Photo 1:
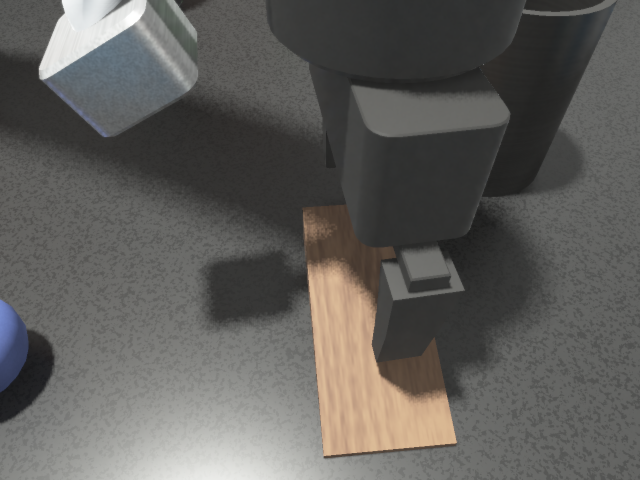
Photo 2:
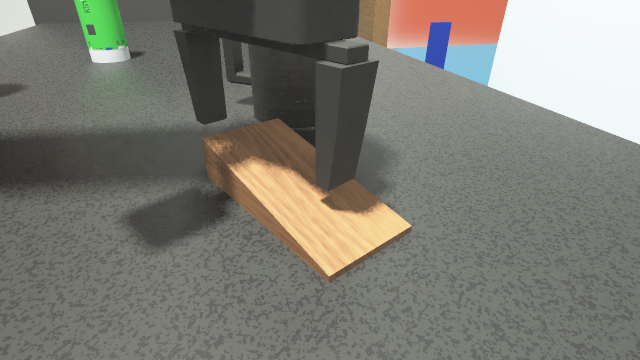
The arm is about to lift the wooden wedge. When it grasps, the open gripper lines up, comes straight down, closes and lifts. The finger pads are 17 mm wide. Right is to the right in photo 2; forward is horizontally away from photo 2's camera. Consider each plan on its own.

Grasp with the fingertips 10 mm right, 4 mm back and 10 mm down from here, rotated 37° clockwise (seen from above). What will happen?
A finger hits the wooden wedge on the way in.

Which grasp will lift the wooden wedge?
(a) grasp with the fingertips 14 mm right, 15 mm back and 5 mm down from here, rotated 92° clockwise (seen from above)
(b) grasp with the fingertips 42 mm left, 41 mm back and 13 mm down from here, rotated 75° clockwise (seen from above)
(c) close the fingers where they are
(a)

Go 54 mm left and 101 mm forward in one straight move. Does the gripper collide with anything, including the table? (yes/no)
yes

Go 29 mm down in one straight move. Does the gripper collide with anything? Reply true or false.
true

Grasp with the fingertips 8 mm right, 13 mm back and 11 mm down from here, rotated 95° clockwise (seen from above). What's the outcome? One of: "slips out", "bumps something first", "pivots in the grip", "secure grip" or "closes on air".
secure grip

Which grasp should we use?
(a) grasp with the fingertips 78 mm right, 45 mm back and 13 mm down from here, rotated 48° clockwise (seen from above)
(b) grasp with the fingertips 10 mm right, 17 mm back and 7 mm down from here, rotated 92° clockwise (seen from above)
(b)

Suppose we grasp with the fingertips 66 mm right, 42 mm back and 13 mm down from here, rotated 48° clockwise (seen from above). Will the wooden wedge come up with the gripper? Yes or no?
No

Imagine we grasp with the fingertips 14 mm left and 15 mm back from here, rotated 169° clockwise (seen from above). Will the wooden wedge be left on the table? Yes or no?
Yes

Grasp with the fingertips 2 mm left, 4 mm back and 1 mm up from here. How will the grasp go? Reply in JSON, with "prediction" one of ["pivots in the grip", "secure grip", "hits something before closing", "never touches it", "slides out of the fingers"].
{"prediction": "slides out of the fingers"}

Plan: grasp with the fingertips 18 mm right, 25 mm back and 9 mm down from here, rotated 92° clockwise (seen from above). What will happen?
It's held firmly, and lifts cleanly.

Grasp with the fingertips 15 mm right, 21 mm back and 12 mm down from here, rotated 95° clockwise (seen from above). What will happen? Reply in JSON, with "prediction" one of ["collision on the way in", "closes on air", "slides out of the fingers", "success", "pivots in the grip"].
{"prediction": "success"}

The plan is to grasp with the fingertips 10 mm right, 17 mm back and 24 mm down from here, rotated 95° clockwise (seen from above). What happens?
A finger hits the table on the way in.

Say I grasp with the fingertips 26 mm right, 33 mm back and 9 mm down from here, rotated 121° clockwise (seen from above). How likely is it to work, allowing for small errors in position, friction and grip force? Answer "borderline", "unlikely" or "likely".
borderline
